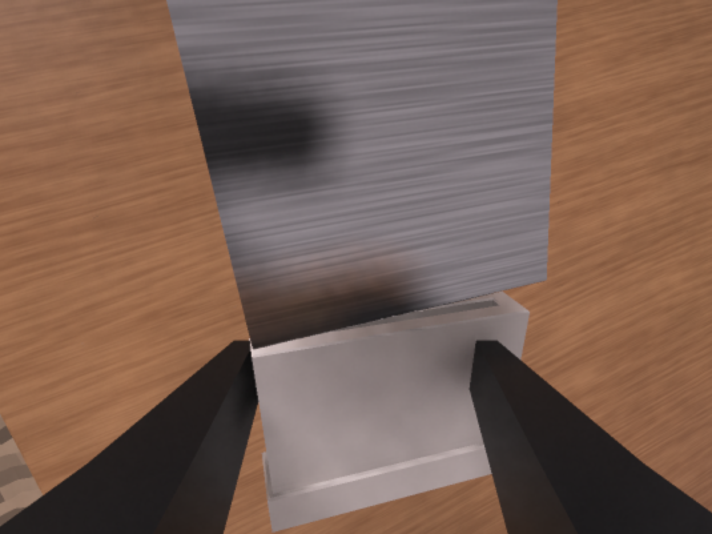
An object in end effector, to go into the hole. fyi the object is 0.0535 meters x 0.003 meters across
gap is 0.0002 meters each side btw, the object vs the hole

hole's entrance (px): (392, 317)
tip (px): (408, 310)
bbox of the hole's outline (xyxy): [272, 298, 500, 340]
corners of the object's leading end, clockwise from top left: (251, 342), (536, 276), (546, 281), (252, 350)
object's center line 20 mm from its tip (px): (397, 192)
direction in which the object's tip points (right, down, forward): [0.12, 0.92, 0.38]
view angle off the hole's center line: 61 deg
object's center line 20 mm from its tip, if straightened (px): (413, 193)
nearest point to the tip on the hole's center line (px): (393, 265)
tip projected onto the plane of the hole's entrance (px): (405, 369)
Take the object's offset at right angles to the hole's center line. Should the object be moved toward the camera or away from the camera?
away from the camera
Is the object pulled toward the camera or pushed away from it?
pulled
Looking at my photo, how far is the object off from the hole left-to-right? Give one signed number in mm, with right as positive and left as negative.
+3.0 mm
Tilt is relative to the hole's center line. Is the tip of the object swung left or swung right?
It's swung right.
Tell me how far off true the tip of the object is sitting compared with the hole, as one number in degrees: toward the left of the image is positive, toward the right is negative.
-7°
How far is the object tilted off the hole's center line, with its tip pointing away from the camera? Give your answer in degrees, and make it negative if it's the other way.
-5
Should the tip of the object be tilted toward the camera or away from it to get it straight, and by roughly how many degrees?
Away from the camera, 5°
